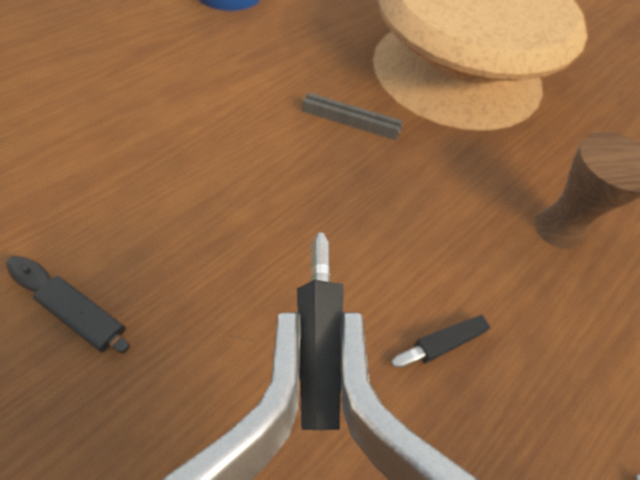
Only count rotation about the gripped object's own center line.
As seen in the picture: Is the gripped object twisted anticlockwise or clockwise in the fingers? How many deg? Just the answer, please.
clockwise, 31°
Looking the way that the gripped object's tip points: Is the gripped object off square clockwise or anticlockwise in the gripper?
clockwise
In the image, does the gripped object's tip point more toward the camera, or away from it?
away
